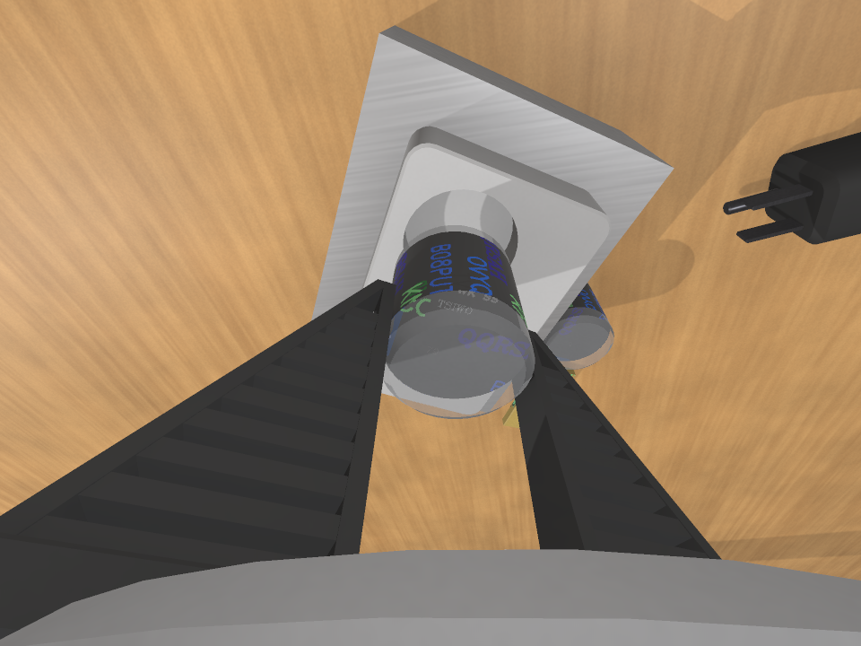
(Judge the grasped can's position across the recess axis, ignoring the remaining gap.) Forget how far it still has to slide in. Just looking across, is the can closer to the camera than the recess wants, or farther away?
farther away
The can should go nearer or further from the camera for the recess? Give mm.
Nearer, 3.7 mm.
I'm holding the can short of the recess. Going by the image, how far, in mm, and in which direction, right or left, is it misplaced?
2.6 mm, left
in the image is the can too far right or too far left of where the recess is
too far left
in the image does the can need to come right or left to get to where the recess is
right
